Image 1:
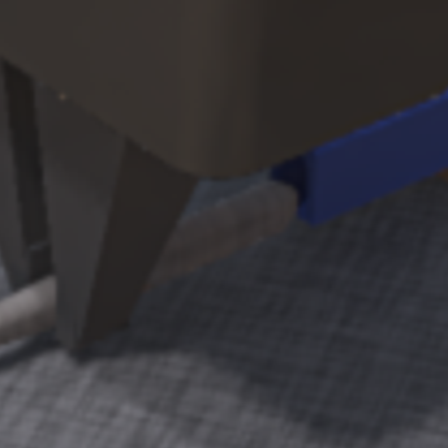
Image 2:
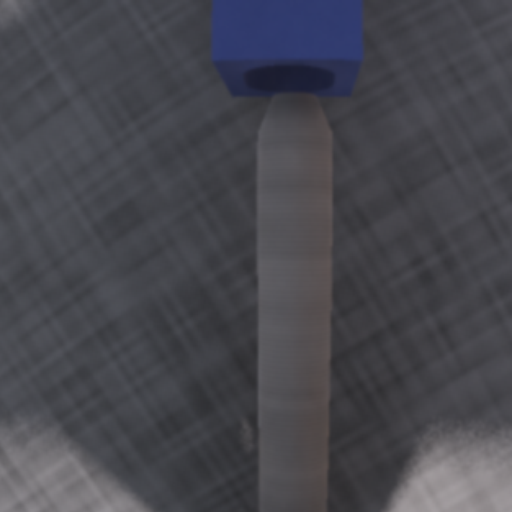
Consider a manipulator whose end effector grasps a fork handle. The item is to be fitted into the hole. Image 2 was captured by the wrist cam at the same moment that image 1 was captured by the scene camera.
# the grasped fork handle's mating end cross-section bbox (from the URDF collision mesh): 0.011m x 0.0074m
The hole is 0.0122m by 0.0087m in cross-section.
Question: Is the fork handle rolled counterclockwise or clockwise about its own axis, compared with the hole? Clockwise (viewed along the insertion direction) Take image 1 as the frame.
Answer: Clockwise

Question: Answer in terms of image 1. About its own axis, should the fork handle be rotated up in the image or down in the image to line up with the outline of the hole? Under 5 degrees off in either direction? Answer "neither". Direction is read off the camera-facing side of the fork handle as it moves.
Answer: neither

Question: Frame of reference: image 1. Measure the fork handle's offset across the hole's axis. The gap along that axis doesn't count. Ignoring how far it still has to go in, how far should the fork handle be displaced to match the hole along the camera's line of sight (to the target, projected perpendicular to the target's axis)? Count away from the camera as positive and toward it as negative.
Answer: -2.7 mm

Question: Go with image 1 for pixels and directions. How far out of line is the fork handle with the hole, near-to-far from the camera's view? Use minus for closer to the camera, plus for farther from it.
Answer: +2.7 mm

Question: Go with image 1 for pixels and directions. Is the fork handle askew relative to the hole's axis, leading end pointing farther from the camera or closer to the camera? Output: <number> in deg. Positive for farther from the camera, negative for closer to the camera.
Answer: 0

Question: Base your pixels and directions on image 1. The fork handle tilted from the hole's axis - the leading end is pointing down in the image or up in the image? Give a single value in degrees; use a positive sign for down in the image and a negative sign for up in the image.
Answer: 0
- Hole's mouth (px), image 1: [292, 176]
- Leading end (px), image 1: [289, 200]
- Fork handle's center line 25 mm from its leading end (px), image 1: [190, 242]
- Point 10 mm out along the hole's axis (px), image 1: [253, 193]
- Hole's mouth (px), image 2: [289, 79]
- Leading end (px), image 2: [294, 98]
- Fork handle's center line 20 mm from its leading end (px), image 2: [294, 289]
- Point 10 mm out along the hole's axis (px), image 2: [289, 180]
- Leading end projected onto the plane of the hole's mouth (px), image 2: [294, 89]
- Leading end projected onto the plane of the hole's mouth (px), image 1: [293, 198]

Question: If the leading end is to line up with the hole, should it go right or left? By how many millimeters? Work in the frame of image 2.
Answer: 0.5 mm left

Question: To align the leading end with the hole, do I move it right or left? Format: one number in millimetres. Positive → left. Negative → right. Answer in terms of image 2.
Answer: 0.5
